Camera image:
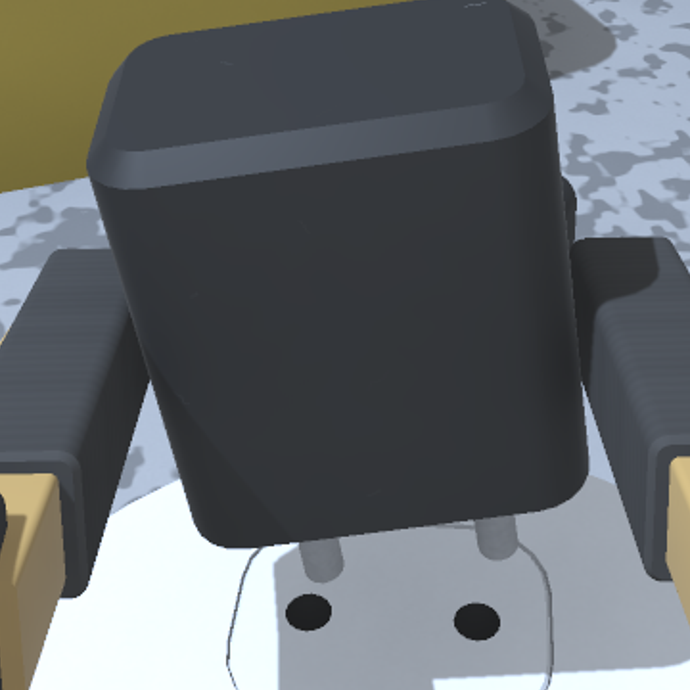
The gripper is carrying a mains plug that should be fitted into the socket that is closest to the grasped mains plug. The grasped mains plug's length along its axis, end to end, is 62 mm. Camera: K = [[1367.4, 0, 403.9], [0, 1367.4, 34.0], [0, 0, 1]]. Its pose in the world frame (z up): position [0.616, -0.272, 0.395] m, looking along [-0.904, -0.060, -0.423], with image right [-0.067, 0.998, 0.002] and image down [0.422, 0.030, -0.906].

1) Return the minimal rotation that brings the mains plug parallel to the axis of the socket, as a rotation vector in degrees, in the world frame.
[-8, -5, 0]
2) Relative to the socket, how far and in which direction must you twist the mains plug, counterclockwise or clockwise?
Twist it 6° clockwise.
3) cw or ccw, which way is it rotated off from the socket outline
ccw
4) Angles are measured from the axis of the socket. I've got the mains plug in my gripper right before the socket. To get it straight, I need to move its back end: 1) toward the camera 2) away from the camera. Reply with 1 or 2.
2
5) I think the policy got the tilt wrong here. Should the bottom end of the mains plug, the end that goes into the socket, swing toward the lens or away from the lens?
toward
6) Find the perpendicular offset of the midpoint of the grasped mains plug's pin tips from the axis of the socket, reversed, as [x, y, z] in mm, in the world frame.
[-1.2, -2.2, 0.0]
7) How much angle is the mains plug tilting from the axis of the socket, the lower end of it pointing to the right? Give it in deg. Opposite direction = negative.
8
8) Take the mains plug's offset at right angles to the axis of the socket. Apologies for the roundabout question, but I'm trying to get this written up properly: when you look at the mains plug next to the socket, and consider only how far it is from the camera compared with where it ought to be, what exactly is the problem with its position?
It's too close to the camera
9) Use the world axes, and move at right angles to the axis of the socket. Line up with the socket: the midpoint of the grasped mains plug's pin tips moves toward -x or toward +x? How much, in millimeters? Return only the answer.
-x, 1.2 mm
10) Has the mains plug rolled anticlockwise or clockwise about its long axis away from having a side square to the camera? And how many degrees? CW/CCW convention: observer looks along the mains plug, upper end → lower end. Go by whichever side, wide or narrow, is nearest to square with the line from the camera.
clockwise, 6 degrees
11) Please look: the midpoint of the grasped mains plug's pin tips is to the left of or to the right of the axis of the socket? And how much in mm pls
right, 2.1 mm
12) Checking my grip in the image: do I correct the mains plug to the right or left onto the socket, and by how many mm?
Left, 2.1 mm
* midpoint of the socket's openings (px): (392, 616)
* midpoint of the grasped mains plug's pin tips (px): (411, 558)
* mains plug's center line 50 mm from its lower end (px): (338, 183)
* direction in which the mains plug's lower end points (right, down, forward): [0.14, 0.87, 0.48]
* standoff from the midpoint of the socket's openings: 10.3 mm
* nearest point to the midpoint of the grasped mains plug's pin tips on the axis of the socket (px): (392, 548)
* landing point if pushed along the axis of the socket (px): (411, 626)
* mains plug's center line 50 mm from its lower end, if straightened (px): (413, 158)
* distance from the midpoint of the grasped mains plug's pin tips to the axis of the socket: 2.5 mm
